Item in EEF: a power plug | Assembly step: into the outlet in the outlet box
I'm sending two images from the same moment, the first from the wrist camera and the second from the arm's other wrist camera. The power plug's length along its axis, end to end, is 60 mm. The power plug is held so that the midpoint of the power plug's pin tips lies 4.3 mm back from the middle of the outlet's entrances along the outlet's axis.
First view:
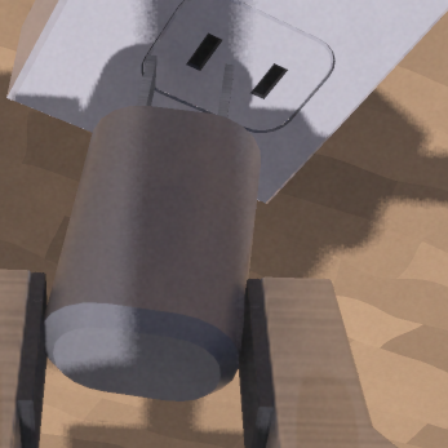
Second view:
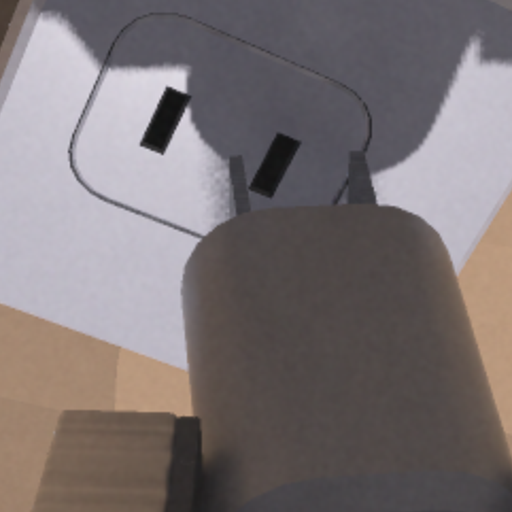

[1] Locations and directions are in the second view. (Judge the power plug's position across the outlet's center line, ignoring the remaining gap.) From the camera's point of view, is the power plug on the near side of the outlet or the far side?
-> The far side.

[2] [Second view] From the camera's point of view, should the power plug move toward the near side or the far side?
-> Toward the near side.

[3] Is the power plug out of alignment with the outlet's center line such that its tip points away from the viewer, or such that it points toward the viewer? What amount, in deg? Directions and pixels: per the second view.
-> Toward, 2 deg

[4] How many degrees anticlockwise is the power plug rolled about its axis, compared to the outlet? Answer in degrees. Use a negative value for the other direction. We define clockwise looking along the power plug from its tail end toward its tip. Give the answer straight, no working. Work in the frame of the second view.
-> 25

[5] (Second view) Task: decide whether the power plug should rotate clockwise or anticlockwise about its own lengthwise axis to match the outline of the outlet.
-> Clockwise

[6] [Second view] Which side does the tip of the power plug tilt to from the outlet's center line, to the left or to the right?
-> Left
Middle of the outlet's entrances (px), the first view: (236, 67)
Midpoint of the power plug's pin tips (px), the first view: (190, 73)
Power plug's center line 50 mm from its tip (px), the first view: (146, 307)
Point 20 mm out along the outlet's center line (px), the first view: (235, 152)
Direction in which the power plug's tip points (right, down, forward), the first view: [0.15, -0.78, 0.61]
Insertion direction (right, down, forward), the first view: [0.08, -0.81, 0.59]
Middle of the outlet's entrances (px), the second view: (220, 143)
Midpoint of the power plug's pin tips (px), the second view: (295, 177)
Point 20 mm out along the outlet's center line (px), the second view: (219, 243)
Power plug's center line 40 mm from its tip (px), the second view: (343, 420)
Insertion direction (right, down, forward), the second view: [-0.05, -0.64, 0.77]
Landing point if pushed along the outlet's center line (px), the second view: (294, 157)
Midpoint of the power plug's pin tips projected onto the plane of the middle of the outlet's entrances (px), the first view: (191, 56)

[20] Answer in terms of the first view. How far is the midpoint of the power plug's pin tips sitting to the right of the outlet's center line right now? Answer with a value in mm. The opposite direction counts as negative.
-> -8

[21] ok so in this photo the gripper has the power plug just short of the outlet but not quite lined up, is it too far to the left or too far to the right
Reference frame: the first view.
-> too far to the left

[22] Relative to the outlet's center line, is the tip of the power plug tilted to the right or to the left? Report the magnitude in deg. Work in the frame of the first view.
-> Right, 4 deg
